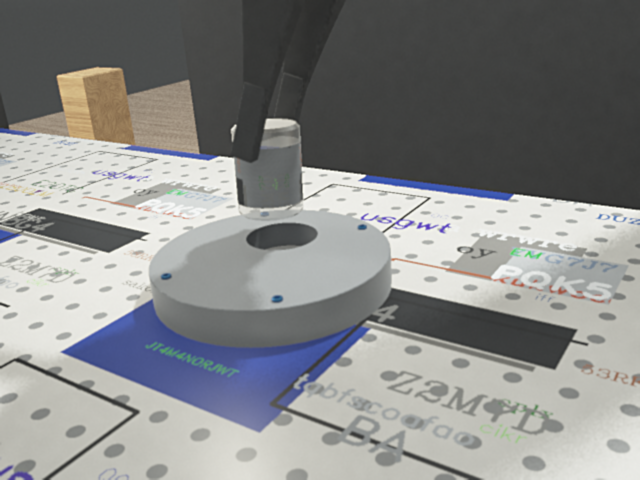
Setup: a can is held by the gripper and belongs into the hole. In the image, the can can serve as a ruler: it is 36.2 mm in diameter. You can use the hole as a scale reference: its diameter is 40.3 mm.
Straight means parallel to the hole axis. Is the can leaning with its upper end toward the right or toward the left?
Its upper end is leaning toward the right.
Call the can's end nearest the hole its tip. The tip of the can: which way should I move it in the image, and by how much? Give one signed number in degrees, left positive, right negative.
-2°
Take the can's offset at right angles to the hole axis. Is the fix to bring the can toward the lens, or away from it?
Toward the lens, 2.2 mm.
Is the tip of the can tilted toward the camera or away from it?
toward
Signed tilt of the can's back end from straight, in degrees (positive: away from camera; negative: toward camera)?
+4°
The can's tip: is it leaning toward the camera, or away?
toward
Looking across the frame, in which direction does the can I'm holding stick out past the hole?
To the left.
